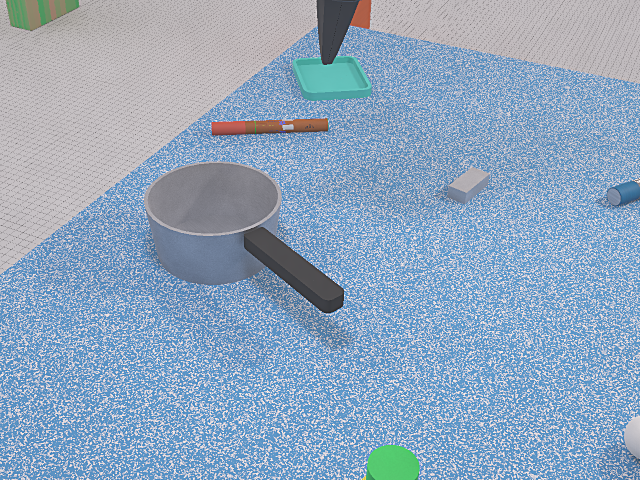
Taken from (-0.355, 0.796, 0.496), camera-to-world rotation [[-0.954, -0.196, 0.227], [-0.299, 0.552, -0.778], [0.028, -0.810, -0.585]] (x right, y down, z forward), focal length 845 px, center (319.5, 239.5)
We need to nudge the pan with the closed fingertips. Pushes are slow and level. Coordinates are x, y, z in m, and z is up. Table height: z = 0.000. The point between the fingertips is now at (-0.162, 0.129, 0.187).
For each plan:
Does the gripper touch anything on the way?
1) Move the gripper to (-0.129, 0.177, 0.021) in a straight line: Yes.
